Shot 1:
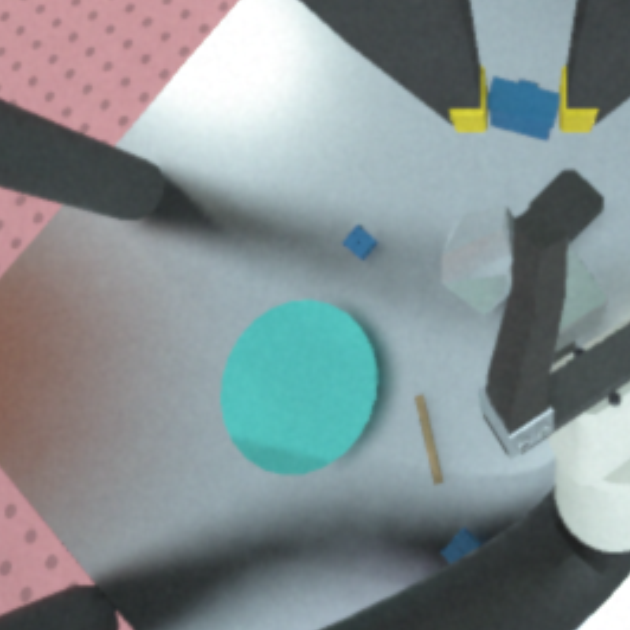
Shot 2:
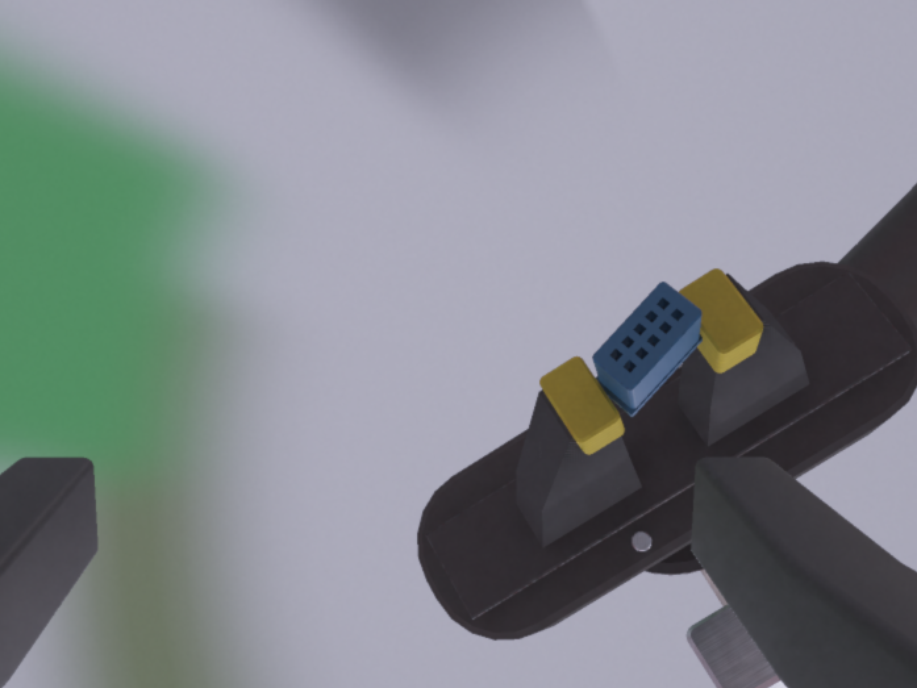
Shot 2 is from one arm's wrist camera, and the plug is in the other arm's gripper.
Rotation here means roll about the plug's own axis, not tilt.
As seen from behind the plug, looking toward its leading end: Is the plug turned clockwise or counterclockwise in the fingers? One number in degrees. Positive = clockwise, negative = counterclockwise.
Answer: 15.4
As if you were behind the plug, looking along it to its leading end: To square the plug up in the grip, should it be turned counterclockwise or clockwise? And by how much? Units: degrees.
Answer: 15.4 degrees counterclockwise
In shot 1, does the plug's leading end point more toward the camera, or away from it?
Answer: Away
